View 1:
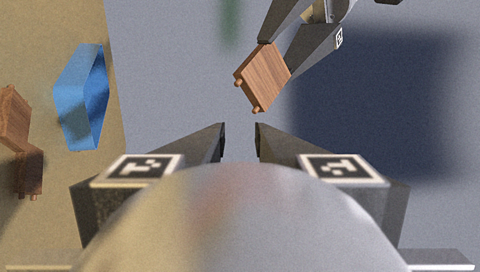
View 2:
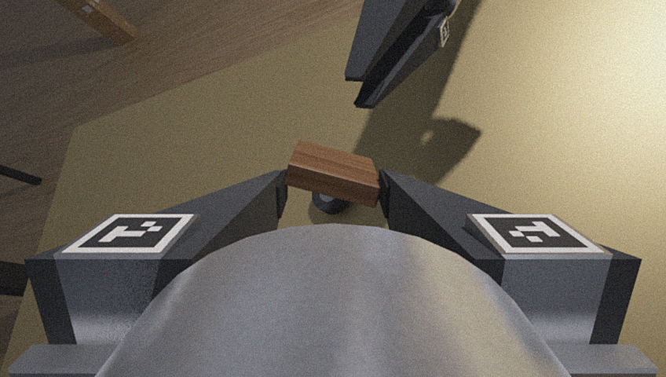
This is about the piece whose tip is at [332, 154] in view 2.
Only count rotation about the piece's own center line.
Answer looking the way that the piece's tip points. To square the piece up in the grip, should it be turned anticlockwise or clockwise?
Anticlockwise
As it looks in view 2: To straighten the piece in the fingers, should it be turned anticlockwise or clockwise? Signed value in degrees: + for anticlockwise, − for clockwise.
16
